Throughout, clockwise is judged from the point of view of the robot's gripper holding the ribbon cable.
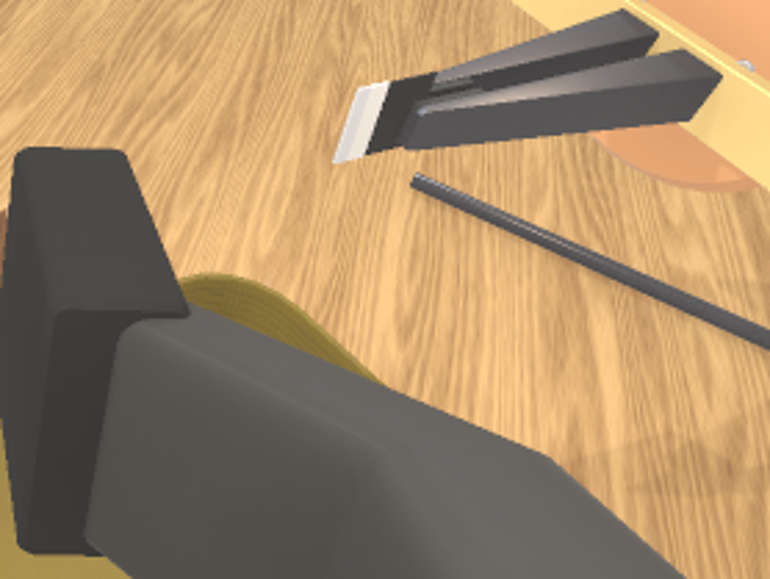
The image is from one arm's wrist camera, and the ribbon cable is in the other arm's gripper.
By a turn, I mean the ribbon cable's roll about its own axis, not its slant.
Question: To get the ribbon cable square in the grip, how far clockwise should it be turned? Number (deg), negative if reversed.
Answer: -6
